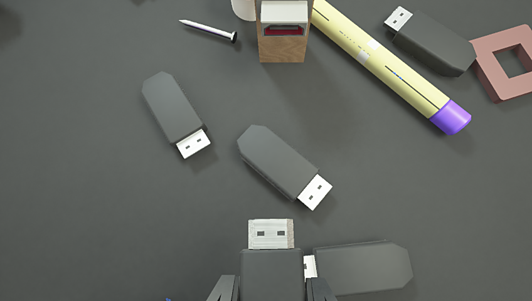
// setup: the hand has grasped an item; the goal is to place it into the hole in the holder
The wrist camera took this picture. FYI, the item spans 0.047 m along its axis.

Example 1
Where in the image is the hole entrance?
(283, 30)
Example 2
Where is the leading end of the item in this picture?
(270, 219)
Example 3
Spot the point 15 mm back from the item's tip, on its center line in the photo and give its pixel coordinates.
(271, 270)
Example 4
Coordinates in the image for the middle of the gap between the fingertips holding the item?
(272, 286)
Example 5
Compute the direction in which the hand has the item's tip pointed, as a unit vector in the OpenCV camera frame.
[-0.02, -0.96, 0.27]
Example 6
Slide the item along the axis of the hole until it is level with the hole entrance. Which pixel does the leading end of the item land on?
(273, 25)
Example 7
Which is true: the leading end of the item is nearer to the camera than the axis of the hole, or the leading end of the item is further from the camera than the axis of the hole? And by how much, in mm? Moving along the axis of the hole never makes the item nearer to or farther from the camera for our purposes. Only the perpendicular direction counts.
2.6 mm nearer
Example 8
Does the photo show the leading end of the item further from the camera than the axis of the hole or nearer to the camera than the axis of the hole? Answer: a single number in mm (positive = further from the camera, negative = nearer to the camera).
-2.6
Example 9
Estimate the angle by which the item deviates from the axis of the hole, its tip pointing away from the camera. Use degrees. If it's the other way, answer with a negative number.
0
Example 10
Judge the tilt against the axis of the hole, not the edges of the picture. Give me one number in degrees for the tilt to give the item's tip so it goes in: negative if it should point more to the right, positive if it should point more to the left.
-2°
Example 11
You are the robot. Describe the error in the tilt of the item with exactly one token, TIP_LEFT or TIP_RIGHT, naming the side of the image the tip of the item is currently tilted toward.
TIP_LEFT
